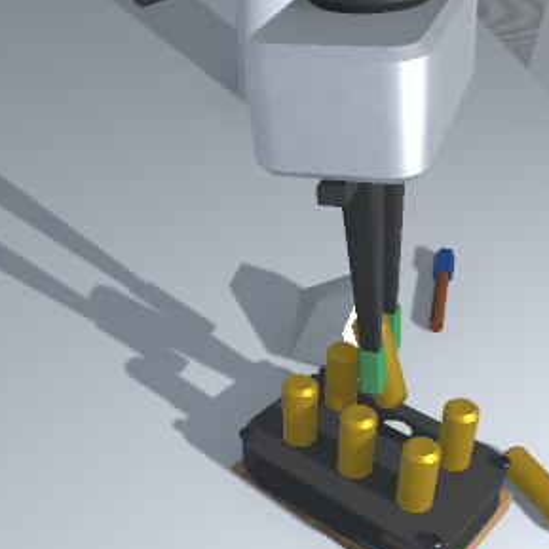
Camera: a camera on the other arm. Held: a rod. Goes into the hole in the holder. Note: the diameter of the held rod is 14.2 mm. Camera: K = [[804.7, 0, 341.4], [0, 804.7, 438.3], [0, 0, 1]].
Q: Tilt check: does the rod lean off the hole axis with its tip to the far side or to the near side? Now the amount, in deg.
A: far side, 8.7°
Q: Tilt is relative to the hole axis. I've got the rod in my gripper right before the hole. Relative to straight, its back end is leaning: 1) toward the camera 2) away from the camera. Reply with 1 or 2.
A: 1
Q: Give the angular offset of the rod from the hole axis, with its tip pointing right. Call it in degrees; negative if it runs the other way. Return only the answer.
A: +15.2
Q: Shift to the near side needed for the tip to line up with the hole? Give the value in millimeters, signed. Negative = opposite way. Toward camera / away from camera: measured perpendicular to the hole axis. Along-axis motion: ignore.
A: +3.1
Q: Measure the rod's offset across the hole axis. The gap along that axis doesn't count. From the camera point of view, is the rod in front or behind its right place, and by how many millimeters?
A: Behind, 3.1 mm
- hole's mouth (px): [394, 428]
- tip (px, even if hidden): [391, 398]
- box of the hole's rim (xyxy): [377, 416, 411, 440]
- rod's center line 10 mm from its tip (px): [386, 382]
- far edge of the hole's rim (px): [395, 417]
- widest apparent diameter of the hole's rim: 35 px
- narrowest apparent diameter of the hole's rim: 23 px
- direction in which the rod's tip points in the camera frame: [0.24, 0.63, 0.74]
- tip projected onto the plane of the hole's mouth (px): [388, 422]
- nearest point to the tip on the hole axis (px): [397, 404]
